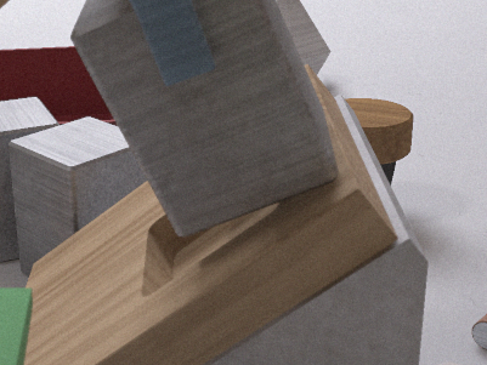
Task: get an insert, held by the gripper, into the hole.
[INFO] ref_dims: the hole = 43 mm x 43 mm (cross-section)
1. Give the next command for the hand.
Swing the insert's tail end 12 deg left and 7 deg away from the camera, pivoting on its leading end. Twist it 4 deg counterclockwise, as seen from its tail end. Move the insert 0.016 m left and 0.012 m away from the camera. Then guide it straight in.
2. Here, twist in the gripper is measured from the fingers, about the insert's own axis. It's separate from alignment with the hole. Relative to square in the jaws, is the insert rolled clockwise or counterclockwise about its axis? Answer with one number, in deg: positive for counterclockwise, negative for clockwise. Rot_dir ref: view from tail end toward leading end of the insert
-3
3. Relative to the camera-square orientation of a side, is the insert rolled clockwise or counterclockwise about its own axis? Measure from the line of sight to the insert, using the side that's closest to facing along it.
clockwise
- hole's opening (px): [208, 216]
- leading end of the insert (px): [255, 172]
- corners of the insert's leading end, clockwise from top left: [188, 166], [320, 113], [336, 180], [183, 238]
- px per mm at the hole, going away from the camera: 1.3
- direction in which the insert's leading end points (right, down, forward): [0.45, 0.81, 0.38]
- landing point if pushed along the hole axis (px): [268, 188]
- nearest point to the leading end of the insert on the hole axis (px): [195, 202]
